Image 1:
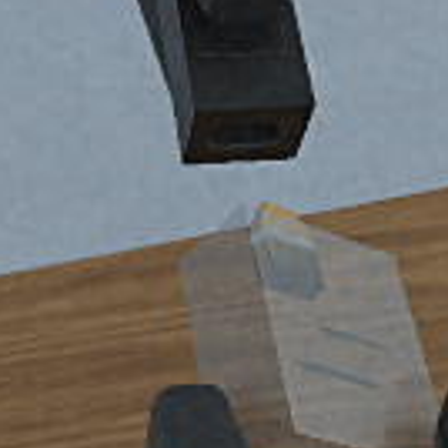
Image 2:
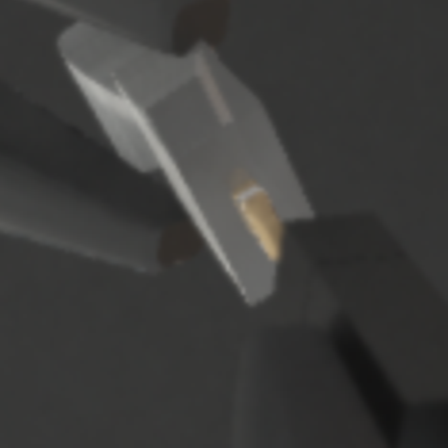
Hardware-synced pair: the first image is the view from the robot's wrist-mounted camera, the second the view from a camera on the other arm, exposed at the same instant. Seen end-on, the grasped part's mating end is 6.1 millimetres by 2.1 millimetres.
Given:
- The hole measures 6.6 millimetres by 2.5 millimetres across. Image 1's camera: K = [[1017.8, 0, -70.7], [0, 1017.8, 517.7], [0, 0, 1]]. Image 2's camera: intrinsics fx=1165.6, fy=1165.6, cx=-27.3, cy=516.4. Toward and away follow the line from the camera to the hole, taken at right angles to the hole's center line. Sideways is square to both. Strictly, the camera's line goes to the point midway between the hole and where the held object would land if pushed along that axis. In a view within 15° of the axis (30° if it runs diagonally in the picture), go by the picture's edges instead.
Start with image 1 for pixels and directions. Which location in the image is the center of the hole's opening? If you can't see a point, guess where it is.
[246, 136]

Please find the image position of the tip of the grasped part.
[274, 210]

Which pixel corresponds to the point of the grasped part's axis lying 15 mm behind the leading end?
[306, 344]

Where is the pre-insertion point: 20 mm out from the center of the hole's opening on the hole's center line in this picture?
[279, 310]

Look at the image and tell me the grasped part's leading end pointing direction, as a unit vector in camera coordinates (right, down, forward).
[-0.04, -0.90, 0.43]

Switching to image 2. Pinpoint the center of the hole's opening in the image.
[316, 280]

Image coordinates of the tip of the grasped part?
[279, 240]

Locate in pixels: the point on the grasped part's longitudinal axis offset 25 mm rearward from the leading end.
[193, 129]

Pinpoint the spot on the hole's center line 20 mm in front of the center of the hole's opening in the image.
[244, 171]

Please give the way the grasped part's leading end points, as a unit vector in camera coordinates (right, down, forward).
[0.15, 0.63, -0.76]

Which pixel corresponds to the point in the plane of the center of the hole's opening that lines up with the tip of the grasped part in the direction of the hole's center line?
[314, 294]

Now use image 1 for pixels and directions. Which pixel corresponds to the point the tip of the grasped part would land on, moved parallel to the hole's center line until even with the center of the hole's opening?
[260, 135]

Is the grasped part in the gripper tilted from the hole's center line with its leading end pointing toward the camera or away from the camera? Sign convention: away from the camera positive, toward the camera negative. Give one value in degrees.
2

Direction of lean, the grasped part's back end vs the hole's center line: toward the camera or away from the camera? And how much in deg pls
2° toward

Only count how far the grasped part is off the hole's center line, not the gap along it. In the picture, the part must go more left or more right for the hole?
More left

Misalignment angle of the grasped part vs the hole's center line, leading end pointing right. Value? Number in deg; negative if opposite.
-2

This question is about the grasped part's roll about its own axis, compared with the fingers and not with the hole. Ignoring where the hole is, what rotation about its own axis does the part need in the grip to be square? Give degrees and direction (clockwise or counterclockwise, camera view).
29° counterclockwise

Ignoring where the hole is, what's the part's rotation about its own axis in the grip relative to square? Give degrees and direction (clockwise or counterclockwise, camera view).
29° clockwise

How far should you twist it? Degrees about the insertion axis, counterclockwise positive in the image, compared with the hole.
+29

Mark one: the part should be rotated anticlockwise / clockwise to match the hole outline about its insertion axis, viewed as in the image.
anticlockwise
